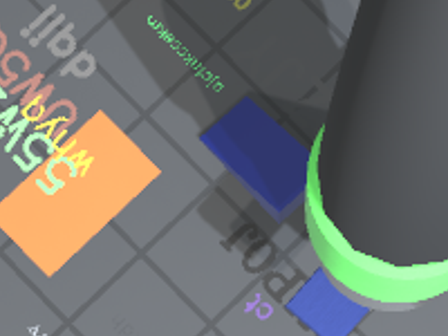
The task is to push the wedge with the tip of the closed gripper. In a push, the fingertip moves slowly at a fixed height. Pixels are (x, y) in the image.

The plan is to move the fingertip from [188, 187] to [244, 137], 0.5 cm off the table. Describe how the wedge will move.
It slides, and turns clockwise by about 50° (seen from above).
